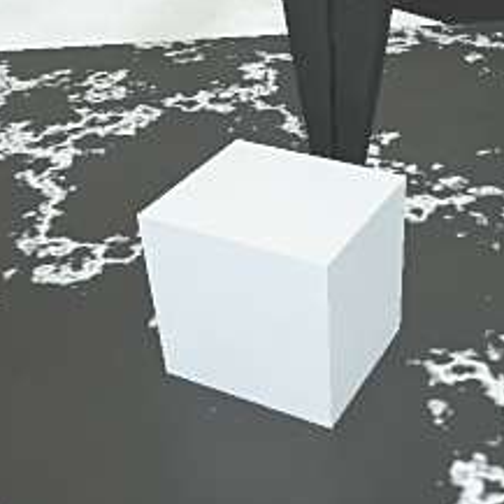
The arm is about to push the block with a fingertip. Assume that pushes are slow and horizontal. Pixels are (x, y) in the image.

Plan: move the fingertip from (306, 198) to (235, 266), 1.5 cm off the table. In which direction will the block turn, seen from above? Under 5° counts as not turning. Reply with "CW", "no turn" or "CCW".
CCW
